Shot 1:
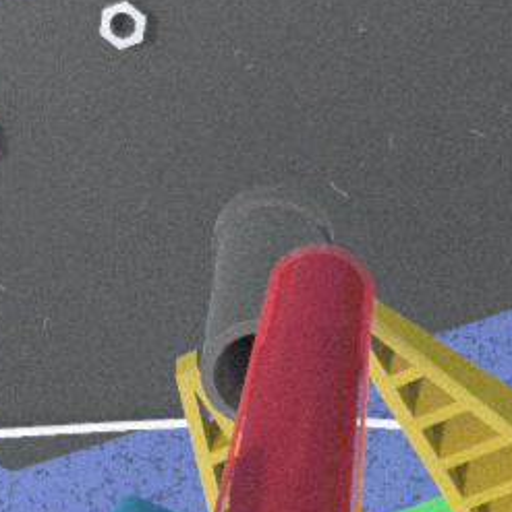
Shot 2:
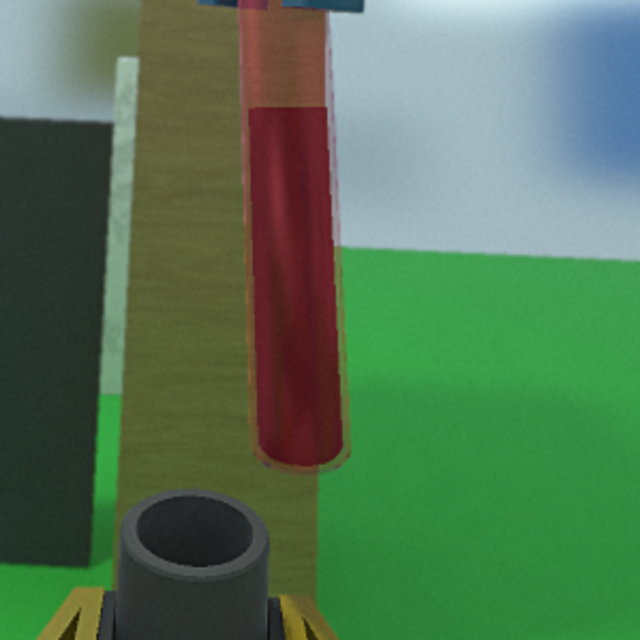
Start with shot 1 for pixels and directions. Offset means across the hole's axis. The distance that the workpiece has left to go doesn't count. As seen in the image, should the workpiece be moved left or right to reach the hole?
Left
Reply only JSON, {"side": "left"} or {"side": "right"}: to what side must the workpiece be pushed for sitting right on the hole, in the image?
{"side": "left"}
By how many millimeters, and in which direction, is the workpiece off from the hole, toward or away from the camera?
20.2 mm toward the camera
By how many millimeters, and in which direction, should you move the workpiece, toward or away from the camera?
20.2 mm away from the camera
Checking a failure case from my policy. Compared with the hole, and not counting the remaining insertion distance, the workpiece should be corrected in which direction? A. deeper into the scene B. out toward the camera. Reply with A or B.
A
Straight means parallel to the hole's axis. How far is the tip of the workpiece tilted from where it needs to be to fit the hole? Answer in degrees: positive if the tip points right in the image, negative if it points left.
+4°
